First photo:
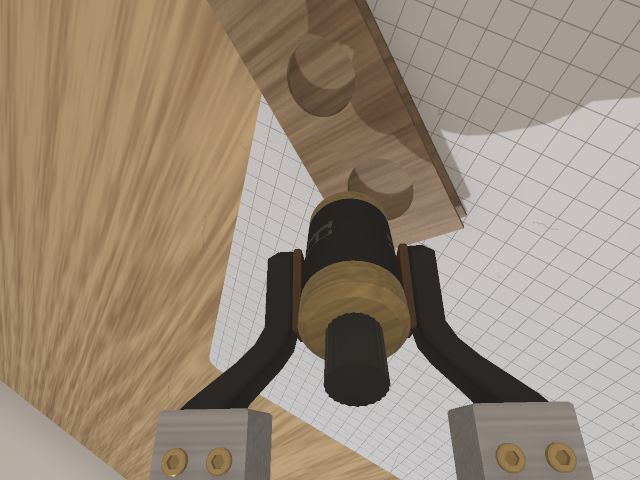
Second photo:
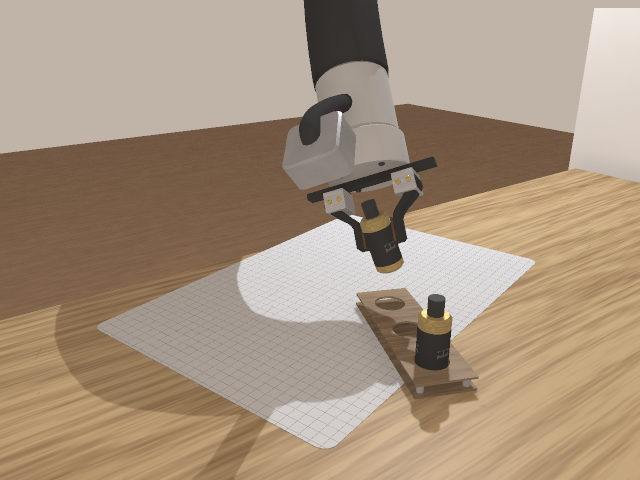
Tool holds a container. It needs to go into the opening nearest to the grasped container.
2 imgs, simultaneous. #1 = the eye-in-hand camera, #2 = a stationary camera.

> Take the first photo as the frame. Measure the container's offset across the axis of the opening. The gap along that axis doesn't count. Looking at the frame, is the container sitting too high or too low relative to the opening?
Too high

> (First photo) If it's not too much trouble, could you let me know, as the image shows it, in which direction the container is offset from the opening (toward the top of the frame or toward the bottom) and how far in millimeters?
Toward the top of the frame, 4.3 mm

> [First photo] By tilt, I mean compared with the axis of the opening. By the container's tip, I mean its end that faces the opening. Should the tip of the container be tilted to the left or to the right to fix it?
The tip should be tilted to the right.

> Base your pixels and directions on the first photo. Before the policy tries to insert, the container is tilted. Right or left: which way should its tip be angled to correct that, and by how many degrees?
Right, 21 degrees
